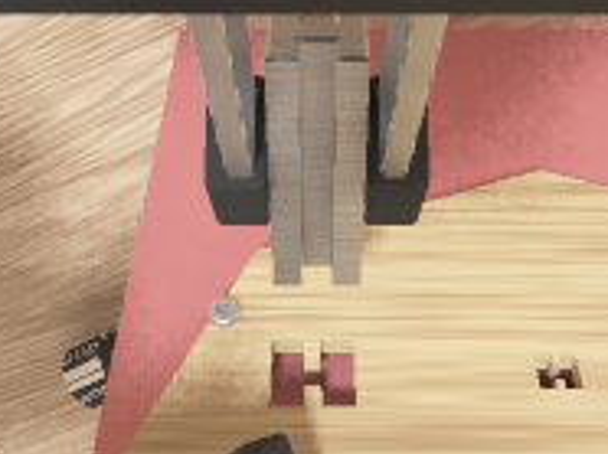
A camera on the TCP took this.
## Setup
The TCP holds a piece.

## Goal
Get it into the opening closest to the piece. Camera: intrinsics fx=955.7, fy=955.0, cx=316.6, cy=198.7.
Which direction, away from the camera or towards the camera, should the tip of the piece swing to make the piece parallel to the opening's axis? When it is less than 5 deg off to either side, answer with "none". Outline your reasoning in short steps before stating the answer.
If it were straight, the piece would be seen about 45° from end-on
It's seen about 45° from end-on
Its back end leans 45 - 45 = 0°
=> none
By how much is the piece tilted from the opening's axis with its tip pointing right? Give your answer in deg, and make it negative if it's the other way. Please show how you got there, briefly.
Tip at [317, 257]
30 mm back along its center line: [317, 116]
If it were straight, that would be at [317, 116]
The difference has a component of 0.0 px right
At about 6.64 px/mm, that's 0.0 / 6.64 = 0.0 mm
Its back end leans asin(0.0 / 30) = 0° that way
=> 0
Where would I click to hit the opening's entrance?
[312, 371]
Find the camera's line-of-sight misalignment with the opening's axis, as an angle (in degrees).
38 deg
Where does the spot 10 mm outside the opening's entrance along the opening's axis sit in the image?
[312, 337]
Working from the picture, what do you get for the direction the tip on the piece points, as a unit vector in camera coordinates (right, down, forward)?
[0.00, 0.75, 0.66]
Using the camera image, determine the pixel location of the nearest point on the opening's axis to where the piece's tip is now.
[312, 259]
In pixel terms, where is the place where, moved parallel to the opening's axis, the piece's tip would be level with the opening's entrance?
[317, 370]
